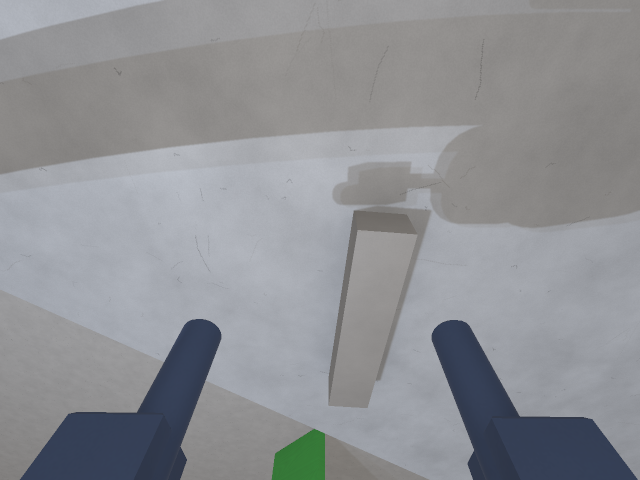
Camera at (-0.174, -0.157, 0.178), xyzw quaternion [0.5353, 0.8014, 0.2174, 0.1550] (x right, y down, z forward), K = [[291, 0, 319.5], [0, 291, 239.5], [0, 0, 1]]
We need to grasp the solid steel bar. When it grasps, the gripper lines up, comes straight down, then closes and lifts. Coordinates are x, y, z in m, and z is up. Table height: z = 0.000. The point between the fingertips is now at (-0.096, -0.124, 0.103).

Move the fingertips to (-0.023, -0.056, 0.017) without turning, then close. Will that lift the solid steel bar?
Yes.

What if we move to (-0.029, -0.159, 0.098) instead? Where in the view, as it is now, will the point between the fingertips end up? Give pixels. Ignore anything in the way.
(202, 393)

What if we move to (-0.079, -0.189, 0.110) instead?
(131, 326)

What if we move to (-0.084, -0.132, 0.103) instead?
(294, 345)

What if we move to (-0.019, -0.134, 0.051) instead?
(265, 339)

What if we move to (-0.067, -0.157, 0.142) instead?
(178, 473)

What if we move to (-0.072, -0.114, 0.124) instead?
(324, 428)

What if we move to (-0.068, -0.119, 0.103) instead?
(312, 376)

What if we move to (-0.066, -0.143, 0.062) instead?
(271, 297)
